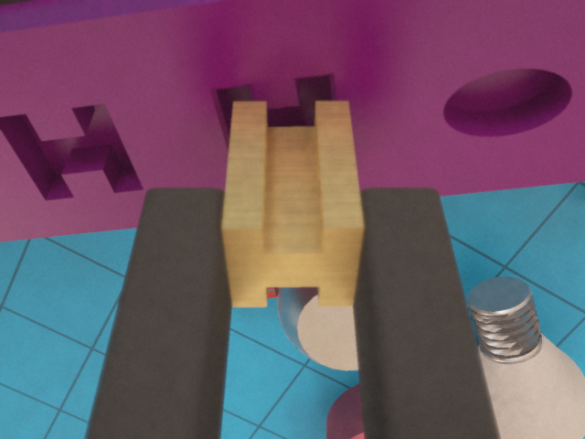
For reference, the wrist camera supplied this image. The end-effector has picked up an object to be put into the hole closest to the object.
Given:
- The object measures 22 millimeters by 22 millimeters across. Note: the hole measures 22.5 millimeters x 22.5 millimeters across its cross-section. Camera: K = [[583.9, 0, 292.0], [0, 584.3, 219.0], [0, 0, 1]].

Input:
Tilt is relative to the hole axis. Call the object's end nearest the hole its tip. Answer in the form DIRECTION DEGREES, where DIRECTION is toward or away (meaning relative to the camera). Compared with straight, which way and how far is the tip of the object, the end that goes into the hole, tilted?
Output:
toward 2

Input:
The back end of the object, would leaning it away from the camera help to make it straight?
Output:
No

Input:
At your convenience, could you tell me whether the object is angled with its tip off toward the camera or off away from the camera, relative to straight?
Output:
Toward

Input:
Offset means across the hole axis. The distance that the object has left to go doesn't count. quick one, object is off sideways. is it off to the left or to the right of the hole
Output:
to the right

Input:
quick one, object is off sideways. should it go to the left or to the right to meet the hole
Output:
to the left

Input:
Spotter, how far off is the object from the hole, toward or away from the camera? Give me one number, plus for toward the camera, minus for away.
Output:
-1 mm

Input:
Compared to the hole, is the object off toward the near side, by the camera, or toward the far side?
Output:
Toward the far side, 1 mm.

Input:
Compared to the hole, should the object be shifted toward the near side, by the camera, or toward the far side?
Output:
Toward the near side, 1 mm.

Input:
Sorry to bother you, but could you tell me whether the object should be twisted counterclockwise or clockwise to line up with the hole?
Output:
Counterclockwise

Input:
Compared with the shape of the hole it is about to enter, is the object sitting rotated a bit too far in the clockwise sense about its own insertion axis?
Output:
Yes
